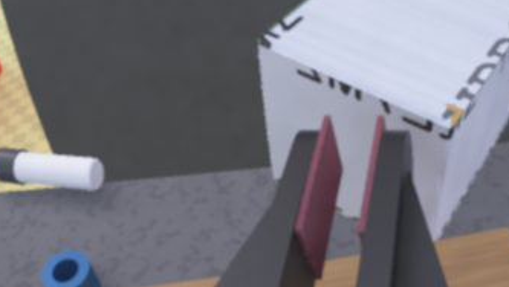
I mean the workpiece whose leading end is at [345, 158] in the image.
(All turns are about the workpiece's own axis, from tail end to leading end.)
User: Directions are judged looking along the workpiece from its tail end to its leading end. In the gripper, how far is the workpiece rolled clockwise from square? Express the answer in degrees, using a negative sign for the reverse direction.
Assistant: -6.9

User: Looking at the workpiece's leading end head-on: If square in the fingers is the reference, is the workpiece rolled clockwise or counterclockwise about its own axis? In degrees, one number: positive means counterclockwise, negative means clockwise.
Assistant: -6.9

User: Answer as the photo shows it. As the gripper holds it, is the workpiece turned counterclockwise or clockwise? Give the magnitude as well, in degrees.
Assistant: Clockwise, 6.9°
